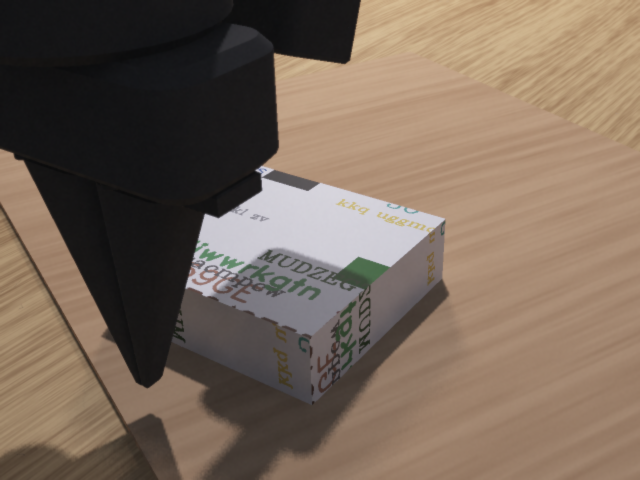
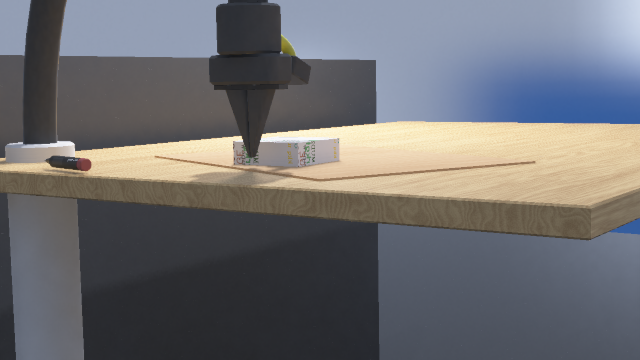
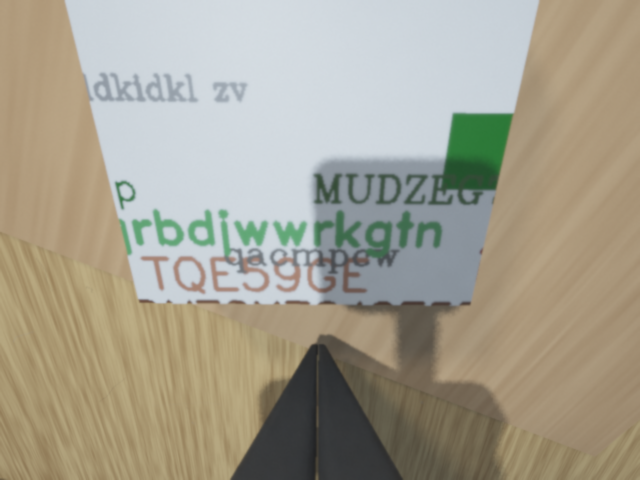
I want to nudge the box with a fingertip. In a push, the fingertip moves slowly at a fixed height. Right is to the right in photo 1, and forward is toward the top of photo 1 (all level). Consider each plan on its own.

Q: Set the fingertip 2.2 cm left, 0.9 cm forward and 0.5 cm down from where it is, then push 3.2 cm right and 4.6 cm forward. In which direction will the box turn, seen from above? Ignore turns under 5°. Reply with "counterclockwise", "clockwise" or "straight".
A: clockwise

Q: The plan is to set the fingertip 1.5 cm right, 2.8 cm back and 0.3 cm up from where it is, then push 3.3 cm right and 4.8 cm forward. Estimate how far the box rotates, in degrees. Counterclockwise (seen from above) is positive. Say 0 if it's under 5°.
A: 9

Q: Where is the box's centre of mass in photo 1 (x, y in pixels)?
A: [281, 267]

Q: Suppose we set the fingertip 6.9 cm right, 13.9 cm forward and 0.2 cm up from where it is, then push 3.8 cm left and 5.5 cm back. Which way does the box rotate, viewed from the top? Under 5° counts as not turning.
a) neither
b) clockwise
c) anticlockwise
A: c

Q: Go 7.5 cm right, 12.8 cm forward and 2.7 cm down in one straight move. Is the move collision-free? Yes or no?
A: No

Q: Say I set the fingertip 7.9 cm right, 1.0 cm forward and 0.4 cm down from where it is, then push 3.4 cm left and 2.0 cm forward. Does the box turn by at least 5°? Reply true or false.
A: true
